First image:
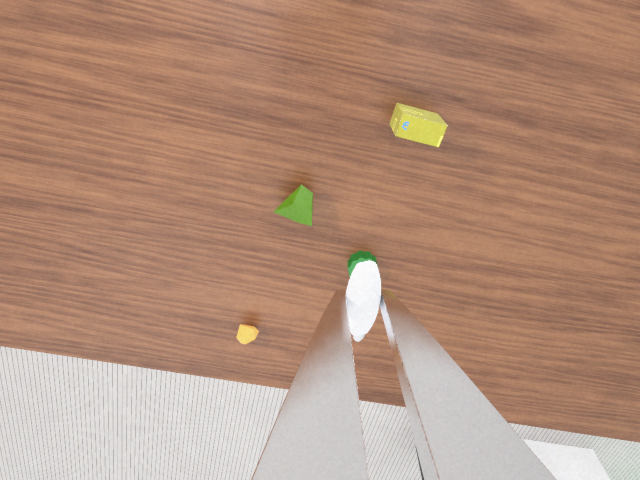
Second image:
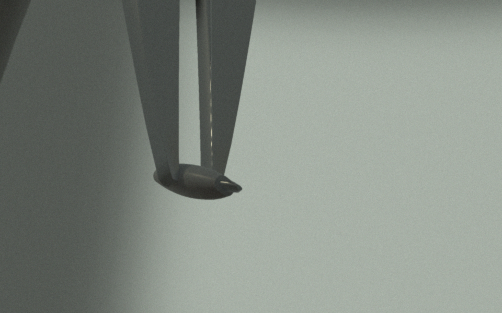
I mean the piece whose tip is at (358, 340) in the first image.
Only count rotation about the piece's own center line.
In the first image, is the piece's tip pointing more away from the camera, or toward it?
away
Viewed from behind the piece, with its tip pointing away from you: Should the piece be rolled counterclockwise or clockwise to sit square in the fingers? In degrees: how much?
clockwise, 17°
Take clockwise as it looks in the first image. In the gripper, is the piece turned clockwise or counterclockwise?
counterclockwise
